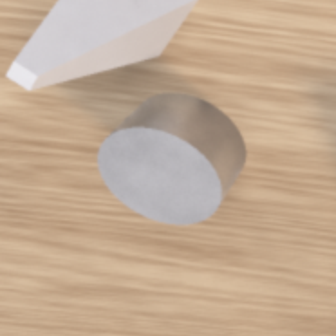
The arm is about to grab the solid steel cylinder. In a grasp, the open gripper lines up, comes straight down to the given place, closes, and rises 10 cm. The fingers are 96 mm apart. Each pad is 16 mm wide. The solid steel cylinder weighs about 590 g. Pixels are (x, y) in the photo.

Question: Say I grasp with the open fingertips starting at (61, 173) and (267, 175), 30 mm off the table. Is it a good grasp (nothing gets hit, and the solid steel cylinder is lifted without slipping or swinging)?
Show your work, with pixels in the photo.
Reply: Way in: clear.
The fingers overlap it by 3 mm from their tips.
Width at the pads: 53 mm
Once gripped, the pads press on it head-on.
Weight: about 590 g
Center of mass: (176, 159), 1 mm horizontally from the middle of where it's gripped
The pads can hold that.
Answer: Yes.
